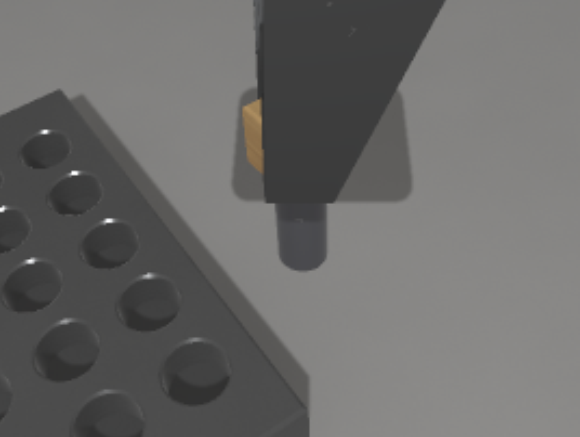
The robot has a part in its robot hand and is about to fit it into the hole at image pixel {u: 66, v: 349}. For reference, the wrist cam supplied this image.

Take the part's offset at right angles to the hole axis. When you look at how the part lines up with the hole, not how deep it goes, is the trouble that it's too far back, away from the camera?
Yes
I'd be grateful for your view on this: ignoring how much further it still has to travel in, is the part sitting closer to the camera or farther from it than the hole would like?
farther
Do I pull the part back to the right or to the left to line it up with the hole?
left
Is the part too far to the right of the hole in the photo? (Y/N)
Y
